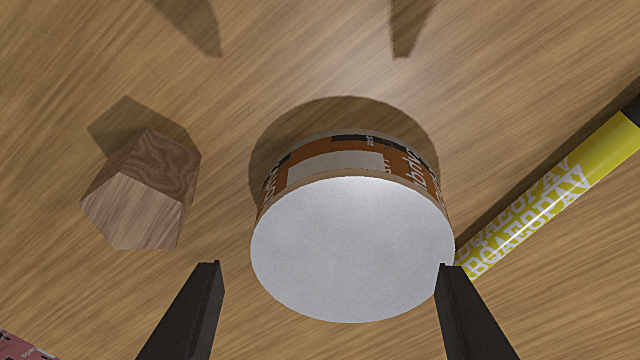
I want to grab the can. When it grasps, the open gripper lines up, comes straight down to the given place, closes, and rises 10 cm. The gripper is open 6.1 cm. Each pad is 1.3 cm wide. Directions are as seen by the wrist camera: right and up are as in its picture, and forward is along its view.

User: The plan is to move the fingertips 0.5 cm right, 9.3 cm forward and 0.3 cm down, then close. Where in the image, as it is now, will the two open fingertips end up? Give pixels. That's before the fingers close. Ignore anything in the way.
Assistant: (272, 242) and (399, 244)

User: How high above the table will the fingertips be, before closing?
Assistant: 1.0 cm

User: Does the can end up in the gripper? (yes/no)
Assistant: no
